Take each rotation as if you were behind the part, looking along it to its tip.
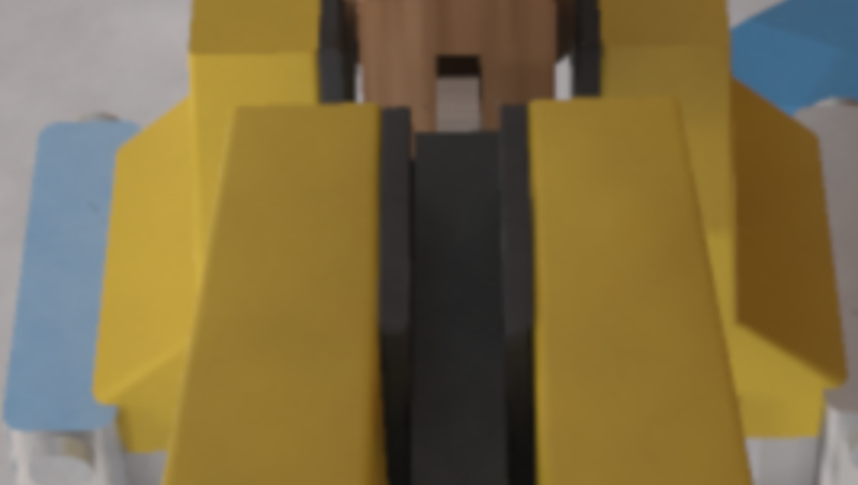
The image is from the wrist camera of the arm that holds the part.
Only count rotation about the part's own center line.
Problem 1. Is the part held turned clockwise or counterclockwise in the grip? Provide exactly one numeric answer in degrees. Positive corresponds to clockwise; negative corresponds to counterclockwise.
0
